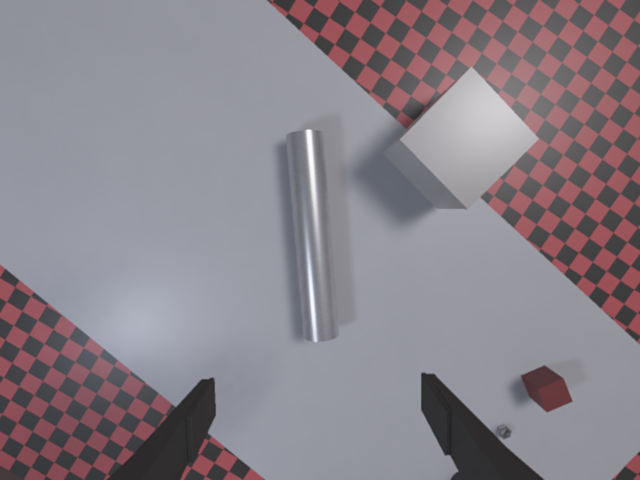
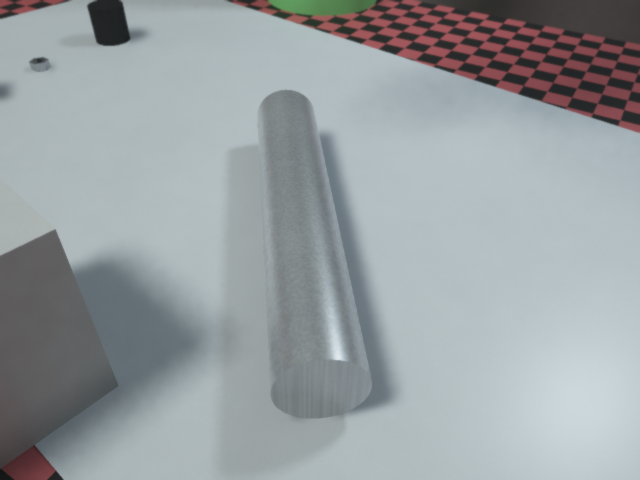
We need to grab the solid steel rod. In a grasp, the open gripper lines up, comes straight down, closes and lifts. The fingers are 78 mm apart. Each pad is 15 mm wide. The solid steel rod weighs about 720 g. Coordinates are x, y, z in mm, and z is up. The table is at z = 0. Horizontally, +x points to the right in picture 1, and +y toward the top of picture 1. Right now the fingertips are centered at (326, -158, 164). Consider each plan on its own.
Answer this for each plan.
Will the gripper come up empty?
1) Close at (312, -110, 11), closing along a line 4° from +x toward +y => No.
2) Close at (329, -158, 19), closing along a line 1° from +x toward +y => Yes.
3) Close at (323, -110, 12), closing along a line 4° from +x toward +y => No.
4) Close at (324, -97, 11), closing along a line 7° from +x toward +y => No.
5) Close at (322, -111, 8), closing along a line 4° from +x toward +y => No.
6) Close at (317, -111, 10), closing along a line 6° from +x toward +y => No.
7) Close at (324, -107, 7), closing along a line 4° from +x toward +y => No.
